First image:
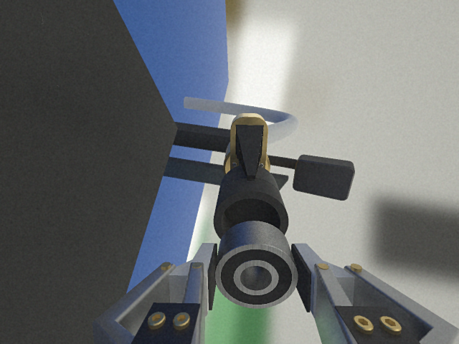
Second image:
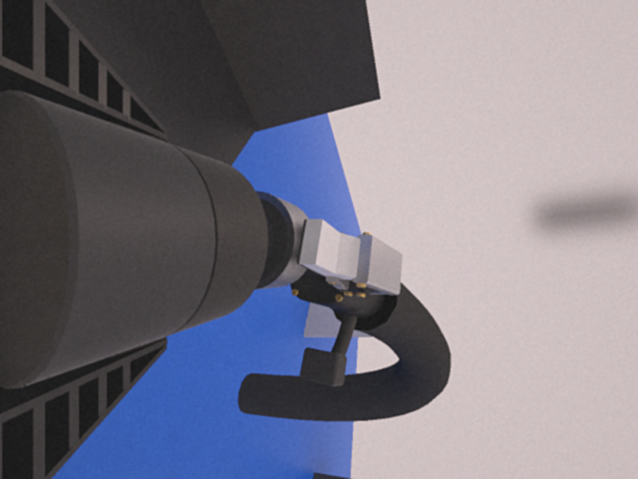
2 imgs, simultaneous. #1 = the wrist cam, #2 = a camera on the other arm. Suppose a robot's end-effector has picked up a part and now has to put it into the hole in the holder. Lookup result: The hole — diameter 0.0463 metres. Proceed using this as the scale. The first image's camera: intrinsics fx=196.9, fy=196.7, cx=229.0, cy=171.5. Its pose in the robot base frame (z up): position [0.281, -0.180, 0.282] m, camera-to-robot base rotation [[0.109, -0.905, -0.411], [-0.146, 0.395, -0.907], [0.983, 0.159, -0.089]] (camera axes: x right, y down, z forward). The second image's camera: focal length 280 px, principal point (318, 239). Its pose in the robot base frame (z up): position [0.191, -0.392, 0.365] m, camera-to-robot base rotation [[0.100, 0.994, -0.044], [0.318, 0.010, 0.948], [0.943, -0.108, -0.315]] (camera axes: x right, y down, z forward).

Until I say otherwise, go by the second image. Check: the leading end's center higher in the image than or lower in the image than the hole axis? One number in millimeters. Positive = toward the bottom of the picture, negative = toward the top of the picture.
0

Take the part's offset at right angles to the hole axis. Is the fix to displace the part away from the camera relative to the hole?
Yes

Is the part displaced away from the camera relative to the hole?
No

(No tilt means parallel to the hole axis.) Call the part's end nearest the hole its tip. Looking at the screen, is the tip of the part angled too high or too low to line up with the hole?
Too high

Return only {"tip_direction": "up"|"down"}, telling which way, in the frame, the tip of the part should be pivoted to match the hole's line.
{"tip_direction": "down"}
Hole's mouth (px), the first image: (250, 223)
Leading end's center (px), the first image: (253, 251)
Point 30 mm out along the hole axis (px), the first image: (252, 253)
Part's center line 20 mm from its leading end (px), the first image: (255, 276)
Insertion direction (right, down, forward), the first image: [0.05, -0.41, 0.91]
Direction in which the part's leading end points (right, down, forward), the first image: [0.06, -0.31, 0.95]
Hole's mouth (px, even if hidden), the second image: (201, 239)
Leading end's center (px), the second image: (250, 239)
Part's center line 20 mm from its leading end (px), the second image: (274, 243)
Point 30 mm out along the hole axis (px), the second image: (252, 239)
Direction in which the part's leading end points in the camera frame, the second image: [-0.40, -0.10, -0.91]
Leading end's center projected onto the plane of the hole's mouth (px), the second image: (203, 239)
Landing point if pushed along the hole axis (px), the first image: (251, 223)
